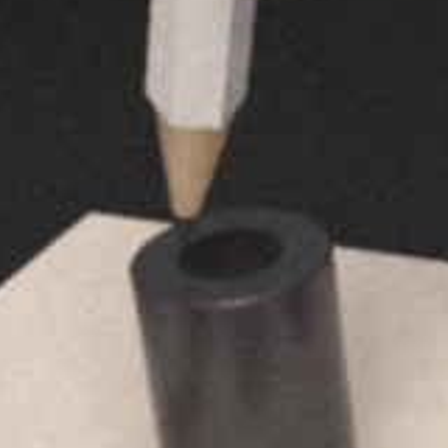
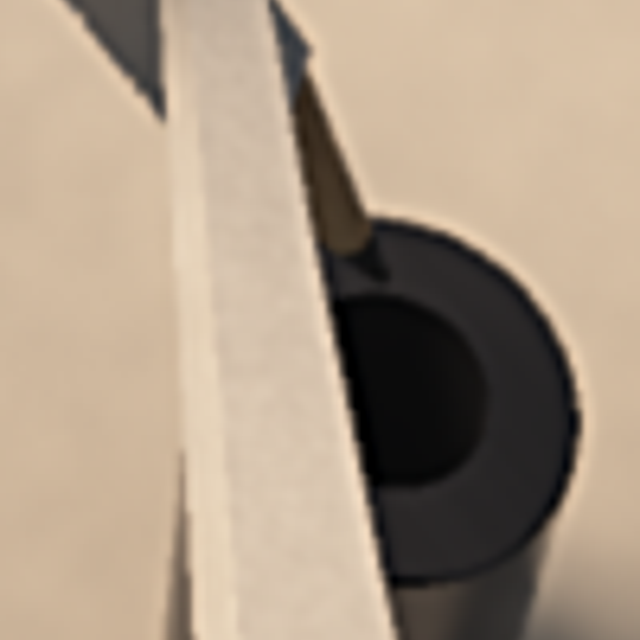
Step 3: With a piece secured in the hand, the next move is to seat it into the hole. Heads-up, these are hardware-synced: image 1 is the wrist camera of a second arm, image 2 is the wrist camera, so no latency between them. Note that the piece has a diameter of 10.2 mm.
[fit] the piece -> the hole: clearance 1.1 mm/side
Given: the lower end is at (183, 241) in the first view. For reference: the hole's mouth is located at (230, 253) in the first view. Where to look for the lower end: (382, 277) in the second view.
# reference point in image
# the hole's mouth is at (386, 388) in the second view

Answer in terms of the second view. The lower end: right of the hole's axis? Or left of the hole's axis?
left

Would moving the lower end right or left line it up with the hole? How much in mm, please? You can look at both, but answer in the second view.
right, 1.5 mm

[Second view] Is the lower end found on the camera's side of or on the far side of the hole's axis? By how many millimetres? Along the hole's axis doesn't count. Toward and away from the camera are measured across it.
far side, 5.1 mm

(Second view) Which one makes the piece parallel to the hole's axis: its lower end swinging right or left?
left

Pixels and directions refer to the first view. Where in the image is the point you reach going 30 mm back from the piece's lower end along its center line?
(199, 55)

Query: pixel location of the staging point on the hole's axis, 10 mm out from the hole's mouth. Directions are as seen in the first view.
(218, 173)

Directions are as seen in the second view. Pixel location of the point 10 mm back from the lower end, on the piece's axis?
(321, 197)

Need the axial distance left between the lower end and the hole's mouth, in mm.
3.4 mm

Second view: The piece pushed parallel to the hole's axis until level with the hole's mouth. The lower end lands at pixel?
(377, 304)

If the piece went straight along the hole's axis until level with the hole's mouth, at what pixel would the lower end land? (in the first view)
(187, 268)

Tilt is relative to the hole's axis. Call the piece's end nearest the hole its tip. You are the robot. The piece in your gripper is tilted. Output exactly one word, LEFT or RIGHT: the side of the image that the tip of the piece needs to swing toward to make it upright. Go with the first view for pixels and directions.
RIGHT
